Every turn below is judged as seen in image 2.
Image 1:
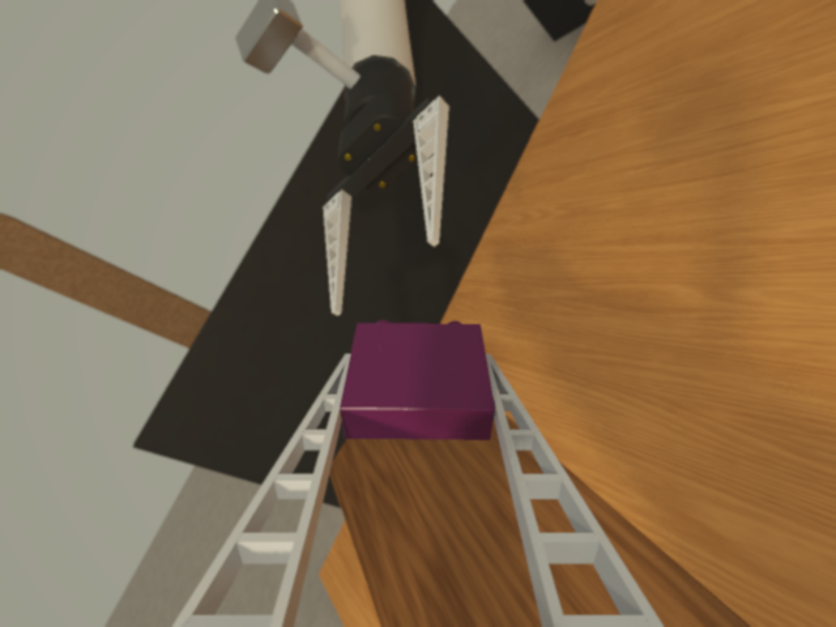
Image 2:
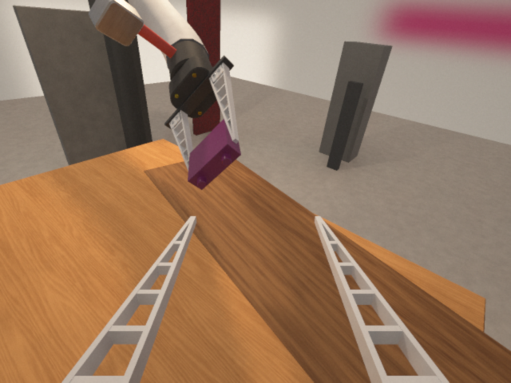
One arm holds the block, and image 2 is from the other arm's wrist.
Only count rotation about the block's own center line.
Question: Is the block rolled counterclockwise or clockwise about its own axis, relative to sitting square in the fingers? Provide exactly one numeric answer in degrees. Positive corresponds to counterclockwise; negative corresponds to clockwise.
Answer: 0
